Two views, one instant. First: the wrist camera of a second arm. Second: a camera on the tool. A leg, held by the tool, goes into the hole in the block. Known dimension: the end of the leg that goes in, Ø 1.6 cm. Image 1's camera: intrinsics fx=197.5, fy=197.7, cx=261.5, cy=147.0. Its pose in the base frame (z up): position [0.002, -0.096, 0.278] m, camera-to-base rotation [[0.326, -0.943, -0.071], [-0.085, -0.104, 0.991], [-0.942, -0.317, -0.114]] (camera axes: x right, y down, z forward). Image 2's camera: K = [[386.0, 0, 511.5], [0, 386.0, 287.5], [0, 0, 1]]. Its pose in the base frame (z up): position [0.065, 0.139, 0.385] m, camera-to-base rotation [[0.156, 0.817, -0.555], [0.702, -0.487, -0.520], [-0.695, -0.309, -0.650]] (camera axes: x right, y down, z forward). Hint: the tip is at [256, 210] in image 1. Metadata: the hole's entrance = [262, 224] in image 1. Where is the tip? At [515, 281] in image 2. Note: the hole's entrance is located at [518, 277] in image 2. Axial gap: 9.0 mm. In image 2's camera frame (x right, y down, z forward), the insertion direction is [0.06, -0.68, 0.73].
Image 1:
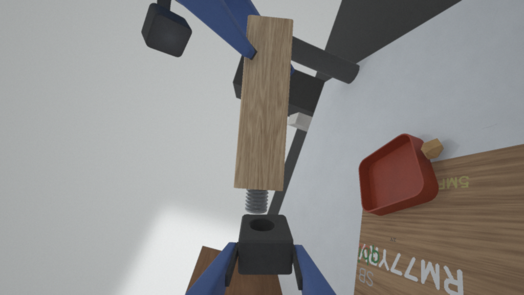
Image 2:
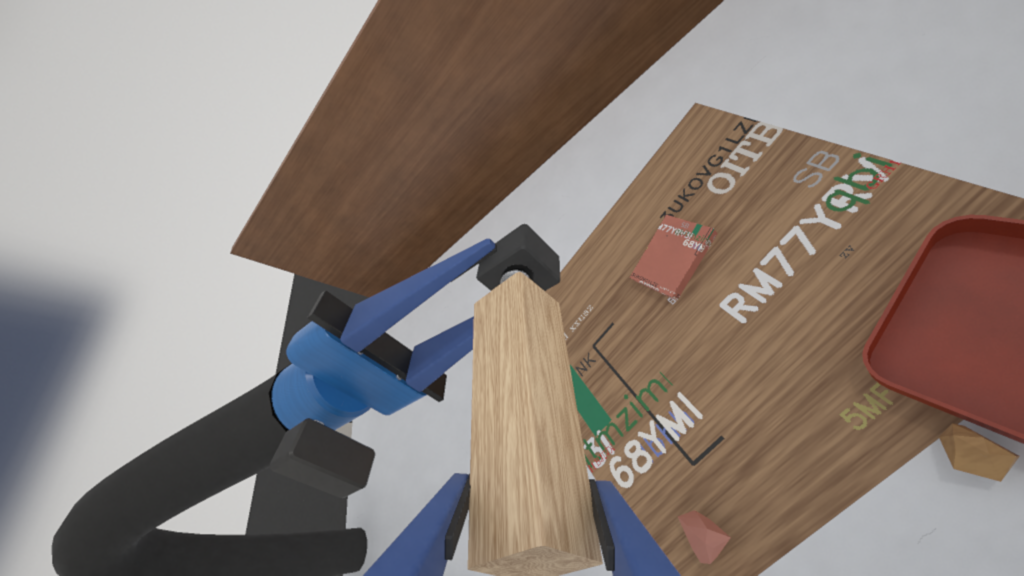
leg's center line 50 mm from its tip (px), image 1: [261, 138]
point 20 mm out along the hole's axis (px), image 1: [263, 196]
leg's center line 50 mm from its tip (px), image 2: [520, 357]
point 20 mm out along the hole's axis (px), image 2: [516, 302]
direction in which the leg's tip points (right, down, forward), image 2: [-0.04, -0.67, 0.74]
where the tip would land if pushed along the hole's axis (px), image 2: [516, 270]
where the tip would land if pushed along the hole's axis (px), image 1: [255, 222]

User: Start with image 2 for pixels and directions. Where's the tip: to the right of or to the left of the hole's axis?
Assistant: left

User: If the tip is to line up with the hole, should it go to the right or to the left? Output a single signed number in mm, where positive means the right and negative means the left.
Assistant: 1.5

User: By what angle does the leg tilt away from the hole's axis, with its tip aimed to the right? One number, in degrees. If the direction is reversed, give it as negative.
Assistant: -6

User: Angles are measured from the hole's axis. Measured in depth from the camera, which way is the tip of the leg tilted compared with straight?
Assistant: Away from the camera

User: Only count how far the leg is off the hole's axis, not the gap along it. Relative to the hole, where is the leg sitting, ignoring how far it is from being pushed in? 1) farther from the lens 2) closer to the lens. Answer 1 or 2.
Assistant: 2

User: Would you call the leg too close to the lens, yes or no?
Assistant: Yes

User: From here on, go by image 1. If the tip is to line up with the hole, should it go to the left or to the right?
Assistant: right

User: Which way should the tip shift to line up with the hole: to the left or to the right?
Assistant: right
